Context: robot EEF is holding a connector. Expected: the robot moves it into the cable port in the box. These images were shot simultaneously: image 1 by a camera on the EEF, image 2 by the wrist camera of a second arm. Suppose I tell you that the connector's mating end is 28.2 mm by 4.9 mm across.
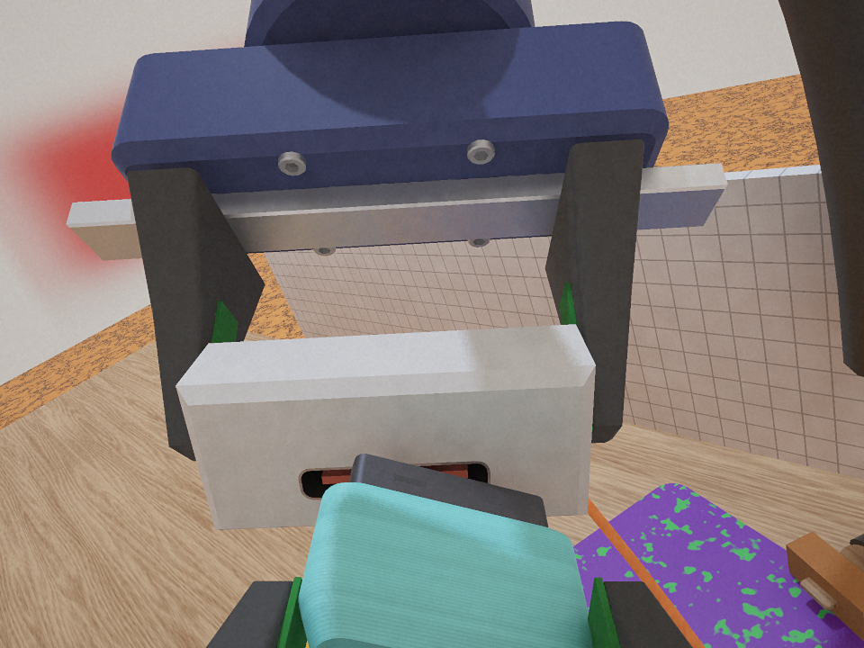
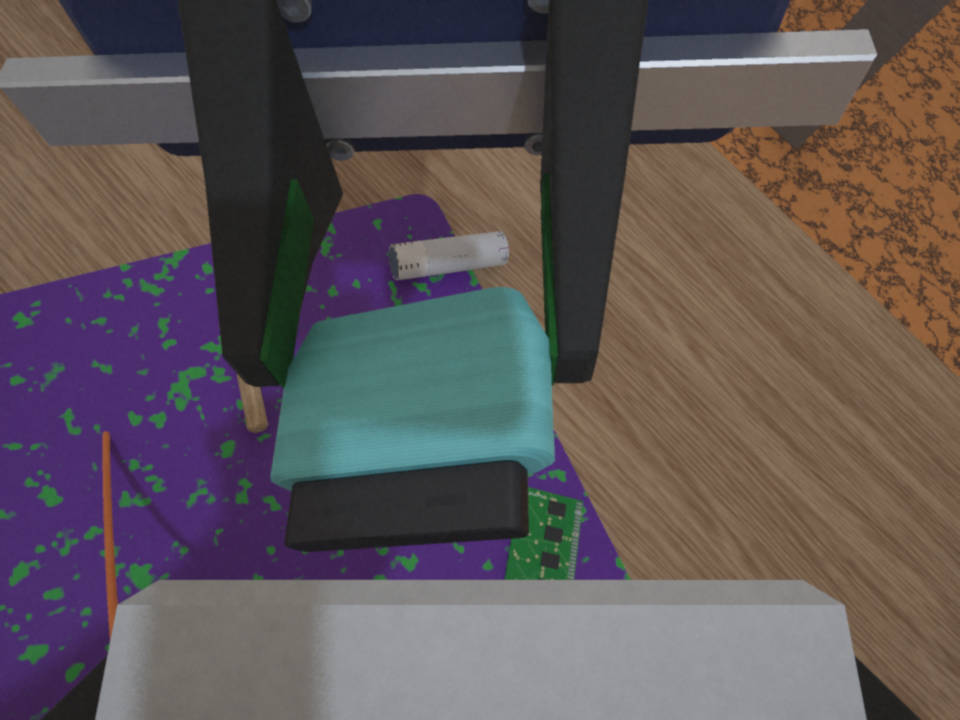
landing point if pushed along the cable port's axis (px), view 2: (399, 588)
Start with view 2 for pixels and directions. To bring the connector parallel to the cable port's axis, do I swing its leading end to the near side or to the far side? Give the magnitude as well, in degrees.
far side, 4.1°
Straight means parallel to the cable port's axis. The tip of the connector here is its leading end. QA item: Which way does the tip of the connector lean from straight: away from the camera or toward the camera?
The tip leans 4.1° toward the camera.
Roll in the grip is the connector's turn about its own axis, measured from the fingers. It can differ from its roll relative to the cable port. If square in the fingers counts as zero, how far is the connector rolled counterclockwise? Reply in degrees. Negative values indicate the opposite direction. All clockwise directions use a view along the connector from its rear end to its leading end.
-18.2
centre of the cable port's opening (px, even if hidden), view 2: (478, 589)
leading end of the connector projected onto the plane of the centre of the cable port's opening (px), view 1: (448, 465)
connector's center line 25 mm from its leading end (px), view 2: (413, 337)
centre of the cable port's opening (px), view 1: (394, 480)
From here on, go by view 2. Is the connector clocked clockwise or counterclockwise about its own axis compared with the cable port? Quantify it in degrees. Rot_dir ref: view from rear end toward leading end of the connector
clockwise, 20.8°
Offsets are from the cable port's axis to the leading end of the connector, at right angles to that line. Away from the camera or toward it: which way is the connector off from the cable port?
toward
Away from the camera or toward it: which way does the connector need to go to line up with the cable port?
away
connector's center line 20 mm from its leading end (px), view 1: (450, 611)
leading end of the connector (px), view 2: (401, 541)
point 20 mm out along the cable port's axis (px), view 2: (478, 413)
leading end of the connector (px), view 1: (448, 486)
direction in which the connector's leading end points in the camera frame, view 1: [0.01, -0.48, 0.88]
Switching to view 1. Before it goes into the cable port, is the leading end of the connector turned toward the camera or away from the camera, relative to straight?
toward
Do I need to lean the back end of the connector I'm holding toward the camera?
Yes.
